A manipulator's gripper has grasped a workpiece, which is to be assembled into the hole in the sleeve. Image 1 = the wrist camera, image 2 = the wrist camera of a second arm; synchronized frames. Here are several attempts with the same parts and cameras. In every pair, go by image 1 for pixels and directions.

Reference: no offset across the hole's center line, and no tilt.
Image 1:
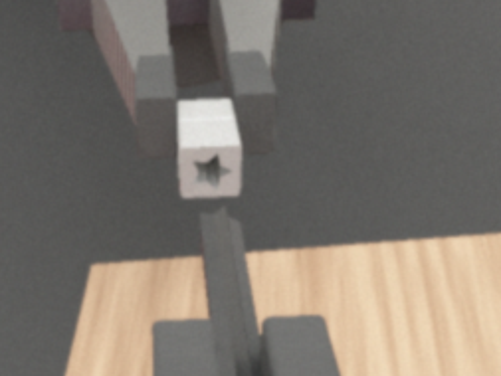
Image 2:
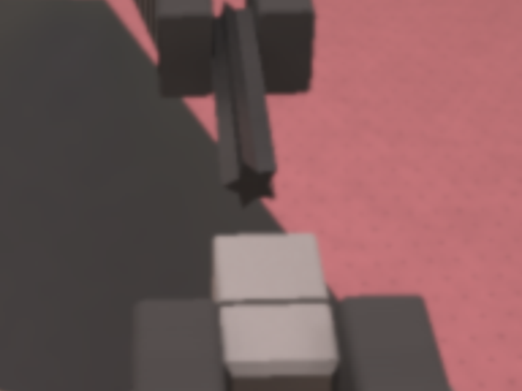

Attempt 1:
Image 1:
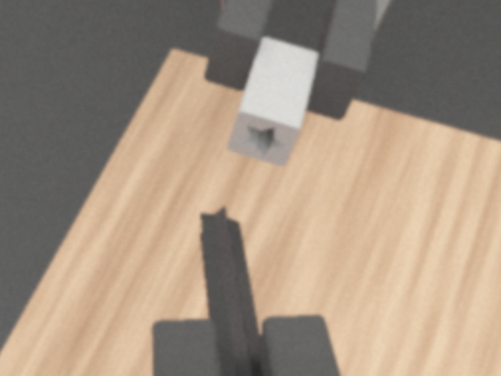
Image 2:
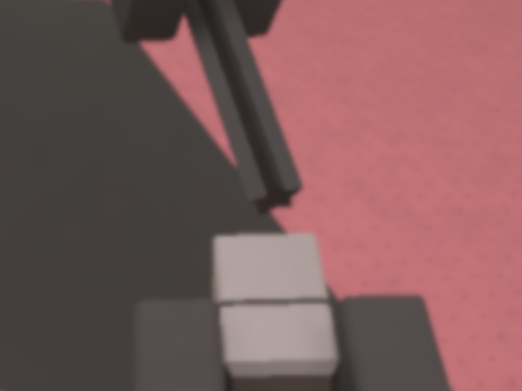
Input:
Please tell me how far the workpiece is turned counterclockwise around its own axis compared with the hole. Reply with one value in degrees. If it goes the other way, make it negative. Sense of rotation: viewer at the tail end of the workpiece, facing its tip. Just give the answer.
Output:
+12
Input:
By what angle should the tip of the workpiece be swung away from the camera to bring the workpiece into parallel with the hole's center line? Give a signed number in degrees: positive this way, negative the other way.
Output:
-22

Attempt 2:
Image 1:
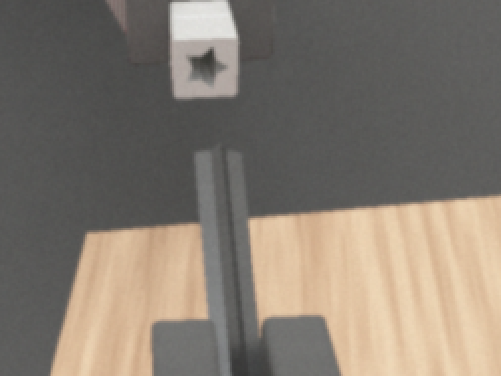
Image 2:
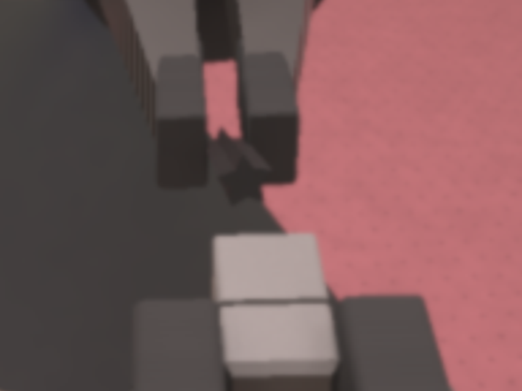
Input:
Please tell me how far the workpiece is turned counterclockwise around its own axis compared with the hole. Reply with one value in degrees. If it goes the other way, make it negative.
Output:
+13
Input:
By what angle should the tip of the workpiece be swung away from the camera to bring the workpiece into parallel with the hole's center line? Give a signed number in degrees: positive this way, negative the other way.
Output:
+27
